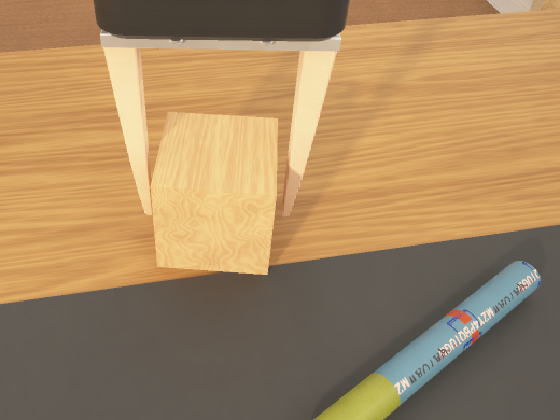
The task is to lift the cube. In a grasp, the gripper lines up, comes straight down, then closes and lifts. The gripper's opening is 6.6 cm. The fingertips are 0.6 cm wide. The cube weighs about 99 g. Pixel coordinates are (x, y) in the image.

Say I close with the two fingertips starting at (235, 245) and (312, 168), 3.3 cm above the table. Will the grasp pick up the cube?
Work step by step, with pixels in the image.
Way in: clear.
The fingers overlap it by 2.2 cm from their tips.
They meet a corner or a slope.
That's too steep for friction to hold.
Answer: No
